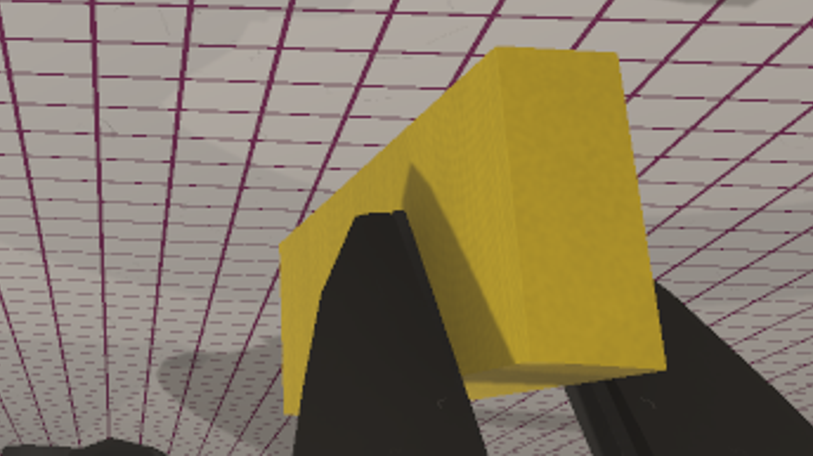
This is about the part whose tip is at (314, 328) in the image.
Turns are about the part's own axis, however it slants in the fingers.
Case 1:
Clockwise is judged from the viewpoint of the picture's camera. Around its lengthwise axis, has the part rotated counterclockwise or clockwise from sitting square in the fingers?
clockwise
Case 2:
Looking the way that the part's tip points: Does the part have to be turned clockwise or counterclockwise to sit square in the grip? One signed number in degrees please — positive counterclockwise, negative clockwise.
4
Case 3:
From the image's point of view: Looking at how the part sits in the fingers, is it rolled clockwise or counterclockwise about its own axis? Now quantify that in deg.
4° clockwise
